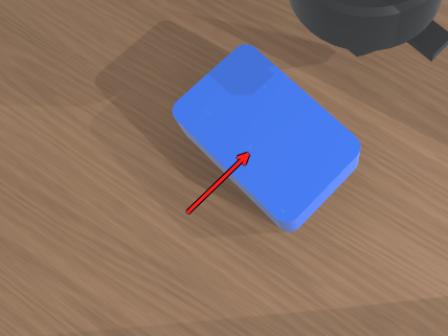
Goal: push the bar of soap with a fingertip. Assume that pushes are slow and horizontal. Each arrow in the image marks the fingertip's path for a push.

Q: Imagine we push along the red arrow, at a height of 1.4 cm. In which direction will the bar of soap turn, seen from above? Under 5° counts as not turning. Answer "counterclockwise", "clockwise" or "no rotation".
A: no rotation
